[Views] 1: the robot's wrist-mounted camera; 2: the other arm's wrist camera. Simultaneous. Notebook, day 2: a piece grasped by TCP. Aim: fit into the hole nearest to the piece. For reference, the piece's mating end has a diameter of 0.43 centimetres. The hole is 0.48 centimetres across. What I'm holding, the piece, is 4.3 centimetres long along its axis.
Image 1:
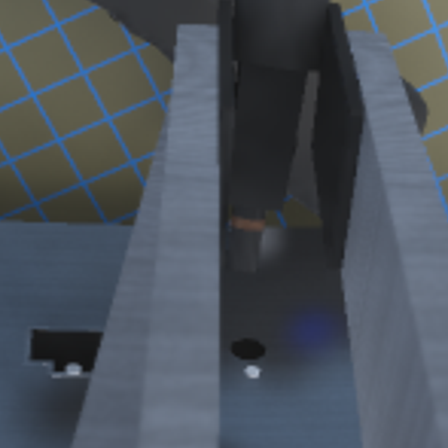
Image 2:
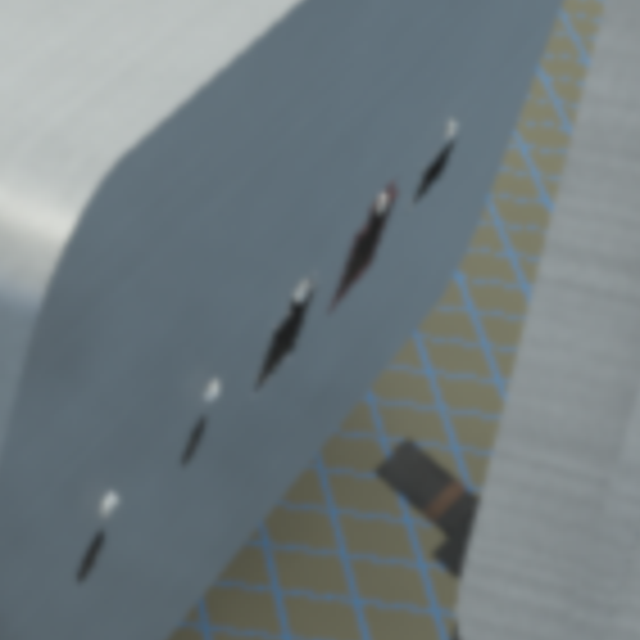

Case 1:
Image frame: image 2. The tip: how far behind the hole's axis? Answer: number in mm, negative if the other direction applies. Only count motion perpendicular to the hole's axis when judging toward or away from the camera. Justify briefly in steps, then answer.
Image 2: tip at (390, 454), hole at (194, 440)
Image 1: tip at (240, 268), hole at (247, 348)
Let g be the gap along the axis, d the offset away from image 2's camera, and s the offset downward in image 2
s ≈ -5.1 mm
In image 2 it looks 16.2 mm out along the axis: 0.98 g + 0.19 d = 16.2
In image 1 it looks -2.2 mm across the axis (right is positive): -0.95 d + 0.33 s = -2.2
Solving: g = 16.4 mm, d = 0.5 mm
=> 0.5
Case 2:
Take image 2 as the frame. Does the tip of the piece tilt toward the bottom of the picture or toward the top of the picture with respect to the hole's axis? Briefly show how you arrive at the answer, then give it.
Tip at (390, 454)
10 mm back along its center line: (476, 529)
If it were straight, that would be at (498, 496)
The difference has a component of 38.2 px toward the bottom of the picture
At about 11.68 px/mm, that's 38.2 / 11.68 = 3.3 mm
Its tail end leans asin(3.3 / 10) = 19° that way, so its tip points toward the top of the picture
=> up
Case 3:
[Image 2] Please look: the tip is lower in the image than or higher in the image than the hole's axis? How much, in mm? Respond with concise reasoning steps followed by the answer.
Tip at (390, 454), hole at (194, 440)
Gap along the axis ≈ 16.4 mm
Pushed straight in, it lands at (219, 387)
Its miss has a component of 57.8 px toward the top of the picture
Scale that way ≈ 11.23 px/mm
Offset = 57.8 / 11.23 = 5.1 mm
=> higher, 5.1 mm
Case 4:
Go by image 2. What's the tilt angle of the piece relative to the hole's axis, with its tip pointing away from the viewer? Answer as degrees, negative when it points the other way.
-4
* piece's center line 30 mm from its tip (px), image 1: (277, 36)
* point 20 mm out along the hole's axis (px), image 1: (262, 228)
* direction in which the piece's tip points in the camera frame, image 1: [-0.15, 0.99, 0.04]
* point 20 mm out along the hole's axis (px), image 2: (402, 523)
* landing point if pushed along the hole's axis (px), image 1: (228, 367)
